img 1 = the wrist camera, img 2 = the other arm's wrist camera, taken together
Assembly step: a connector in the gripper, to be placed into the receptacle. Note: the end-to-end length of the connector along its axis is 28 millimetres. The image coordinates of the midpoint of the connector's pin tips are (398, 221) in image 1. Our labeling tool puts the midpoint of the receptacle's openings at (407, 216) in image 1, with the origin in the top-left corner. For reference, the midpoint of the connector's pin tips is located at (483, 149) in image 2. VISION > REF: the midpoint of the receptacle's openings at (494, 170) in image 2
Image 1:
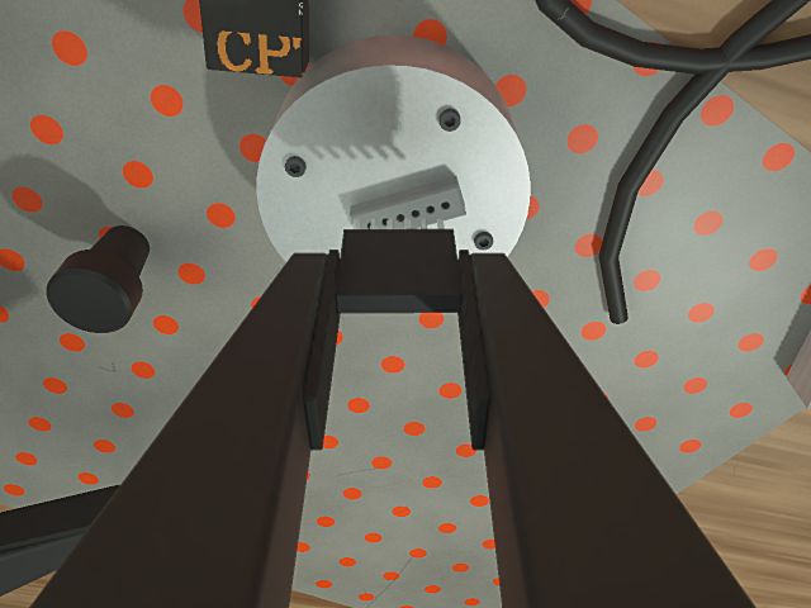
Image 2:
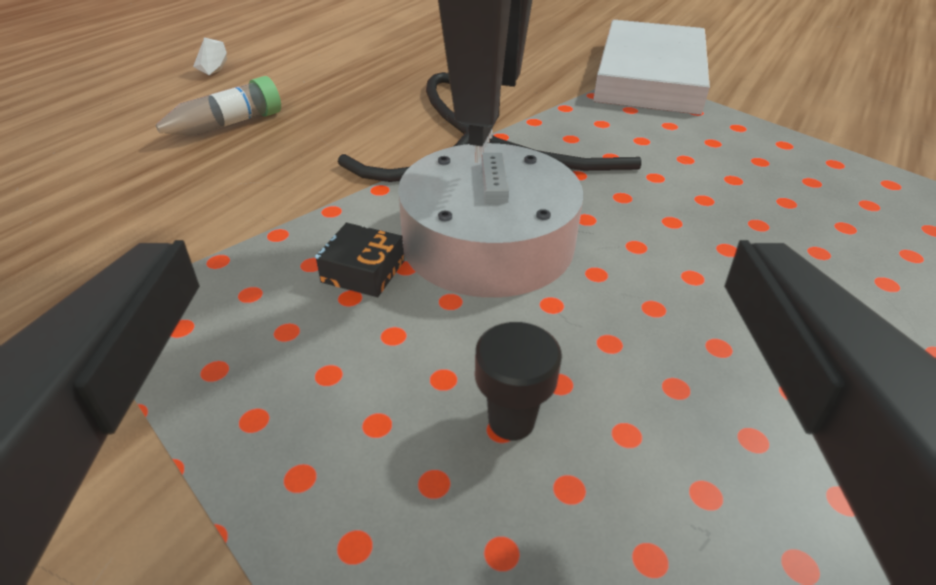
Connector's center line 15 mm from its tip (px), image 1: (398, 261)
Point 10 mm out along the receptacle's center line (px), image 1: (408, 239)
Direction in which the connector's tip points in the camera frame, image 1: [-0.01, -0.61, 0.79]
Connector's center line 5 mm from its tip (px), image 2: (484, 135)
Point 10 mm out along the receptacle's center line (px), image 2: (495, 143)
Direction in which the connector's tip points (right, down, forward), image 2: [-0.01, 0.75, 0.66]
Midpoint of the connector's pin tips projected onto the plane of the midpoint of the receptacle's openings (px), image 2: (482, 171)
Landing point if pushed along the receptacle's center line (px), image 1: (399, 202)
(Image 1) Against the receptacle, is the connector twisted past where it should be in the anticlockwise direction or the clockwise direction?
clockwise
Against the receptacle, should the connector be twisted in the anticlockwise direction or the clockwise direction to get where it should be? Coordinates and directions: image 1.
anticlockwise
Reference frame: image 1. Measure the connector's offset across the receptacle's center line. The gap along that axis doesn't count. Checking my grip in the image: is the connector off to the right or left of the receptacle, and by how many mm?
Left, 2.0 mm
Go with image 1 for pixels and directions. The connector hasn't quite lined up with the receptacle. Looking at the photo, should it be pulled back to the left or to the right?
It should be pulled back to the right.
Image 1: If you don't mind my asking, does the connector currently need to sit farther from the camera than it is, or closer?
farther
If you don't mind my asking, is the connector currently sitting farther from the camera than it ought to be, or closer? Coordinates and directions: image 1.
closer
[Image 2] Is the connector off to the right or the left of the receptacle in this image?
The left
